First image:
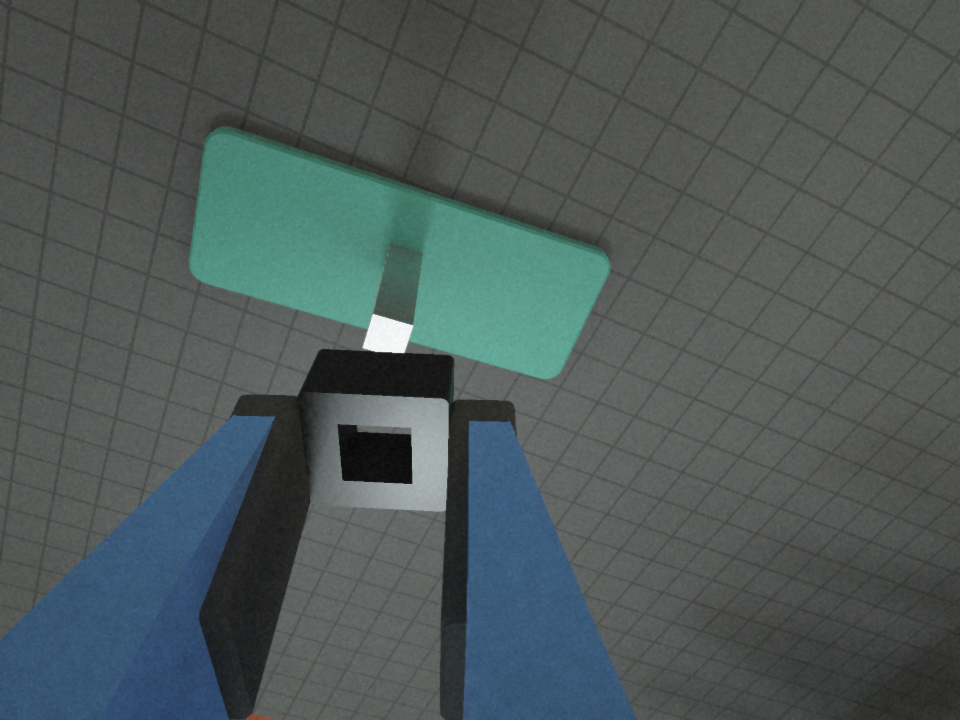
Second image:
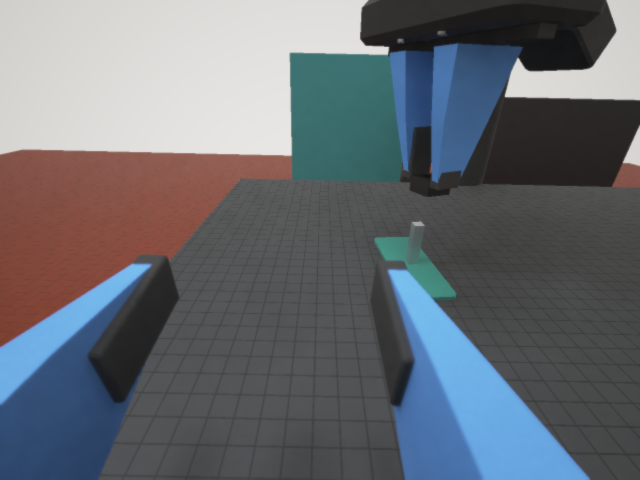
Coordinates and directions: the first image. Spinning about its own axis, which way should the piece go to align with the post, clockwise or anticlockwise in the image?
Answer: It should go clockwise.
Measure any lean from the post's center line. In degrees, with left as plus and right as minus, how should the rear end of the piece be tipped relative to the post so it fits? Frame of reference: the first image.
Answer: -3°
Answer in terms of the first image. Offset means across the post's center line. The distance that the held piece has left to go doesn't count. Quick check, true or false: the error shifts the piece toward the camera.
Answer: True
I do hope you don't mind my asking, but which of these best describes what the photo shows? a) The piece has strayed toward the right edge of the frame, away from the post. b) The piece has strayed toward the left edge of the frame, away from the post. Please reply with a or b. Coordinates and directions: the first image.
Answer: a
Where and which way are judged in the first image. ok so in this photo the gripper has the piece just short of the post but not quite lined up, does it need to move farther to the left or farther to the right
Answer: farther to the left
